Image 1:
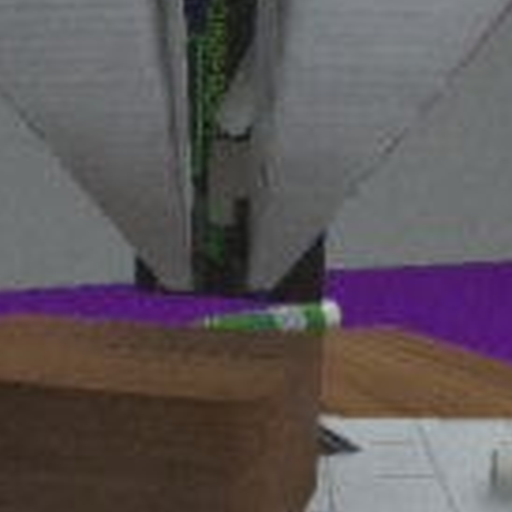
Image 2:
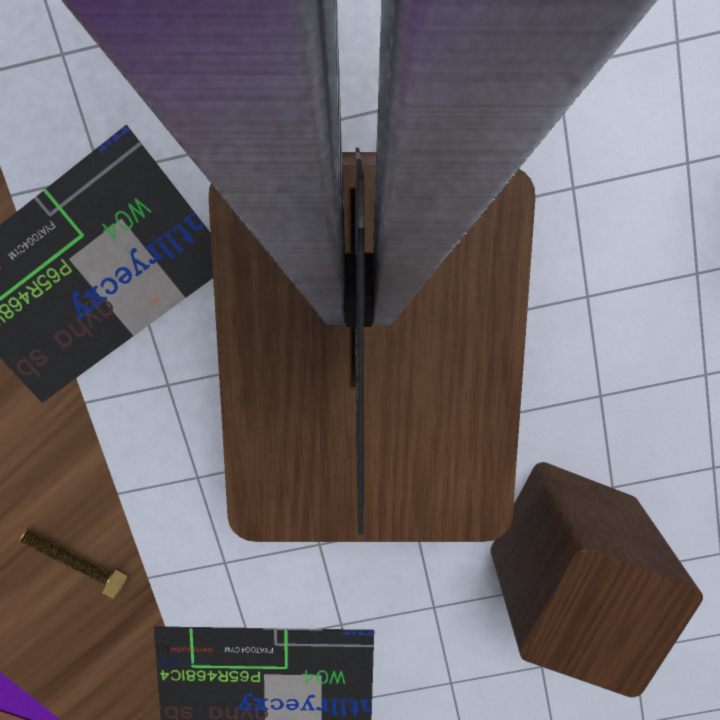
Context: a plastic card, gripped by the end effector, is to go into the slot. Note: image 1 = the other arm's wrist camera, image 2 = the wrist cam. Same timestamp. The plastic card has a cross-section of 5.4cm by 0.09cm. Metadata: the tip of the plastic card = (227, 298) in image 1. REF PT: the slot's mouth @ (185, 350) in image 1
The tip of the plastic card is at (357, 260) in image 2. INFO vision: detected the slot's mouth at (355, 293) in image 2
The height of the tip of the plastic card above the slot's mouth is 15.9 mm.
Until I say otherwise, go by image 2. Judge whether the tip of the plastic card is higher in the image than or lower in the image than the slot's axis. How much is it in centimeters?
Higher, 1.2 cm

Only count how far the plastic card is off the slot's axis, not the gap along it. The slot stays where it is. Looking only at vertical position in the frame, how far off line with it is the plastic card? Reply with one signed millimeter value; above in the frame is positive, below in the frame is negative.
+12 mm

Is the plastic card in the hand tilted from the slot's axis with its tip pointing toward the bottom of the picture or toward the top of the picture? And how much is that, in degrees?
Down, 1 degree
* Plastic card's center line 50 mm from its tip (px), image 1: (231, 116)
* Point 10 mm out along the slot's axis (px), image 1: (185, 316)
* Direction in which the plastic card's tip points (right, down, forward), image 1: [-0.02, 0.98, 0.22]
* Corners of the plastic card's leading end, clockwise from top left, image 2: (355, 153), (359, 153), (359, 358), (355, 358)
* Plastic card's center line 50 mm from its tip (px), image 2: (358, 309)
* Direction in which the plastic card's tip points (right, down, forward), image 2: [-0.01, -0.31, 0.95]
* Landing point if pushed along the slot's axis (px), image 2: (357, 248)
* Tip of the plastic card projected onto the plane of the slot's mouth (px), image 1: (226, 354)
